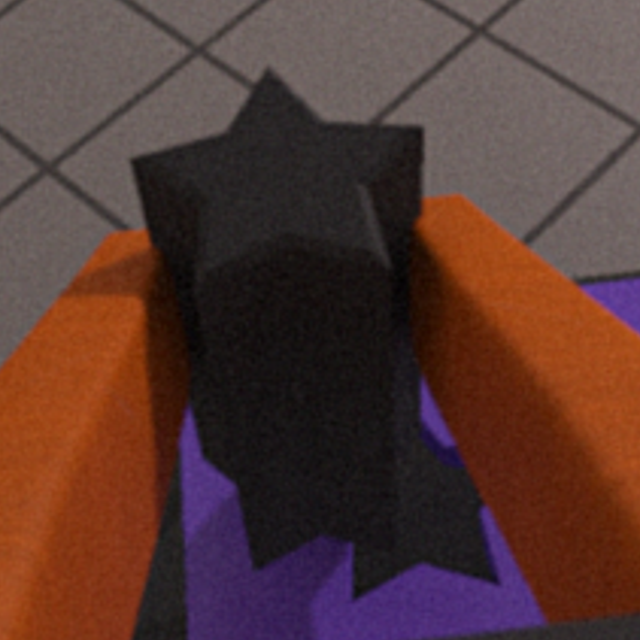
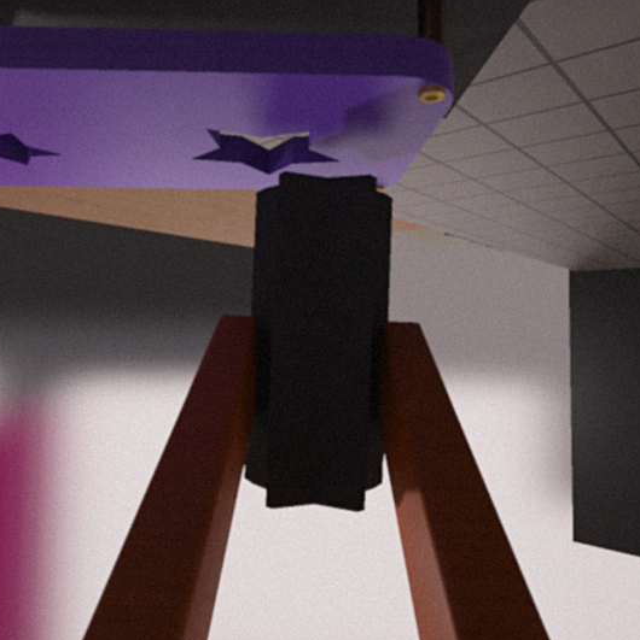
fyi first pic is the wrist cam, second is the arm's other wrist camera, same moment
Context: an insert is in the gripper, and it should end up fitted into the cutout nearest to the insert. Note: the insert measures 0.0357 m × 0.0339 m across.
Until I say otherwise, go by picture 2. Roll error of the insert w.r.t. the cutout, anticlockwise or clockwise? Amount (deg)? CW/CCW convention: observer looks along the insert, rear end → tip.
Anticlockwise, 1 degree
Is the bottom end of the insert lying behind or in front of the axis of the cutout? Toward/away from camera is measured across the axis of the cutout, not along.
Behind
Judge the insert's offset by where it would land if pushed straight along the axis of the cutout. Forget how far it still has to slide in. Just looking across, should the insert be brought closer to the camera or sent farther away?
closer
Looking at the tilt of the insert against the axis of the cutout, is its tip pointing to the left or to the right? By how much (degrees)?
Right, 2 degrees
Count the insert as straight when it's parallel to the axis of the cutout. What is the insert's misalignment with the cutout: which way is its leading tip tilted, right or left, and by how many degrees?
Right, 2 degrees
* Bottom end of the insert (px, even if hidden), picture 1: [315, 481]
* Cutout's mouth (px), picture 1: [411, 499]
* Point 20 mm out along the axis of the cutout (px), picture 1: [408, 441]
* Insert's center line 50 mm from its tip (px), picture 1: [295, 301]
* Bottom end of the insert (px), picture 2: [325, 185]
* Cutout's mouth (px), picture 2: [265, 152]
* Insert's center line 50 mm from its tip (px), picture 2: [317, 385]
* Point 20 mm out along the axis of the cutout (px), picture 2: [264, 232]
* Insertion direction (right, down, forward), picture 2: [0.01, -1.00, 0.05]
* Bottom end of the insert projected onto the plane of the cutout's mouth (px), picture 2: [325, 155]
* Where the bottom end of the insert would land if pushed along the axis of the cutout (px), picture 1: [319, 502]
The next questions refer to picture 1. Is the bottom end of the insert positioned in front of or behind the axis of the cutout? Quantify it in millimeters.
Behind, 1.5 mm
